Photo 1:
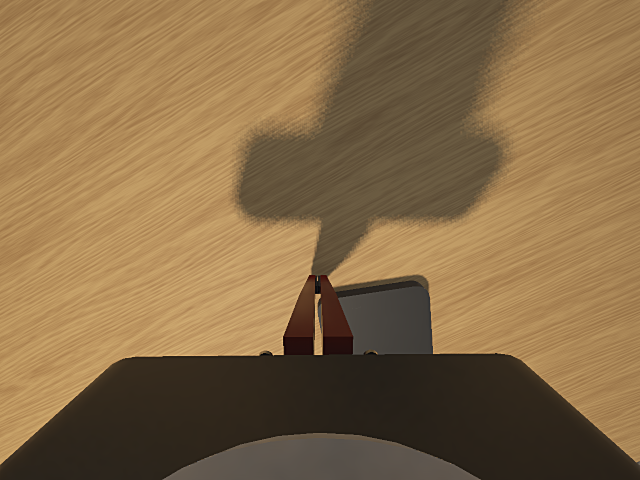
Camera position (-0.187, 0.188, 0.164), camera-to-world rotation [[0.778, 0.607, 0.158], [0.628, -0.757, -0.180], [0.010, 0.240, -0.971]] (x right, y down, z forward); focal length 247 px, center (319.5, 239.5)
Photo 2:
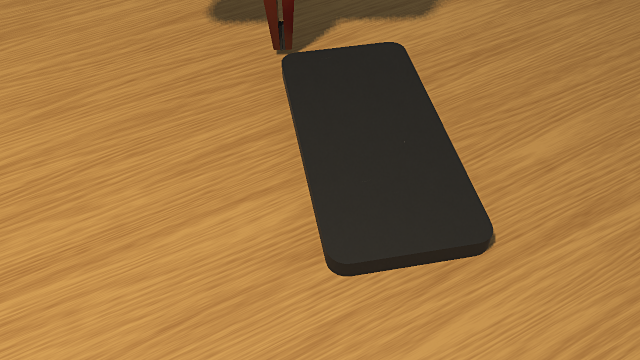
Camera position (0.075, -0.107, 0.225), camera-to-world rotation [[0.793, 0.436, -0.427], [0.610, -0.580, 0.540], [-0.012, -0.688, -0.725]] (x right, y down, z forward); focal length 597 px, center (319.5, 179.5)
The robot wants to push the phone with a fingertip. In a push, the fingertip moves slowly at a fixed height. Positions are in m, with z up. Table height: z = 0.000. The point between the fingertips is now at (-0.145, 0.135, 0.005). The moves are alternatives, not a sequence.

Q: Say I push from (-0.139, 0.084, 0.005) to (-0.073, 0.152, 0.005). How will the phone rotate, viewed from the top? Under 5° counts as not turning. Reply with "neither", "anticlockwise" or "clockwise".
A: clockwise

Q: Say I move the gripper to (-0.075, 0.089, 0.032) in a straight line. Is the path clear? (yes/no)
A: no

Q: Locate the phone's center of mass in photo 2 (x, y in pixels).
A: (371, 139)

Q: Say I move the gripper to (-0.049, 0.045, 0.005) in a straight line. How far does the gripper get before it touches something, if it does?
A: About 0.010 m

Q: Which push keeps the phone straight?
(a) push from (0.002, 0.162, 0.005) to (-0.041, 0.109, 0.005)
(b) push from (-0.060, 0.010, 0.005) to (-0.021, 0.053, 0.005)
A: (a)

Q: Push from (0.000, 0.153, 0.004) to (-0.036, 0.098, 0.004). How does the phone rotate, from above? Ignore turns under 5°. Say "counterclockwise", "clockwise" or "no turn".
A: clockwise

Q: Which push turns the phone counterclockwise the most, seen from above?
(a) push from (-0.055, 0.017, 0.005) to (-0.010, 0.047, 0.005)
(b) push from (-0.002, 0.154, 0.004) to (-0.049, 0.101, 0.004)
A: (a)

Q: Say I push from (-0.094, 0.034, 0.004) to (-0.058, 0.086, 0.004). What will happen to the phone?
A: It slides along with almost no turn.

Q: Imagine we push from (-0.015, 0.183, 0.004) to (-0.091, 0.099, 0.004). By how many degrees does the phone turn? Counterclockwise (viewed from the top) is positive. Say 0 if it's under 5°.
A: 38

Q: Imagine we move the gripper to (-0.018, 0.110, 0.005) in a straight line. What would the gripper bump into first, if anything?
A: The phone

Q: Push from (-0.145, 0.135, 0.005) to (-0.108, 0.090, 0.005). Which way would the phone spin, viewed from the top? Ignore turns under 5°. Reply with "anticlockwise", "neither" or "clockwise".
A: anticlockwise

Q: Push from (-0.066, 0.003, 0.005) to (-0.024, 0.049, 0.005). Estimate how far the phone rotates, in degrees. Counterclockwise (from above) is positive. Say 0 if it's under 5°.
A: 14

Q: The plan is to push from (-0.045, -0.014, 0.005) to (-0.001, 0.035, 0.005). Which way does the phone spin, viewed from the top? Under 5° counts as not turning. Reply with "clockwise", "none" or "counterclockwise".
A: counterclockwise
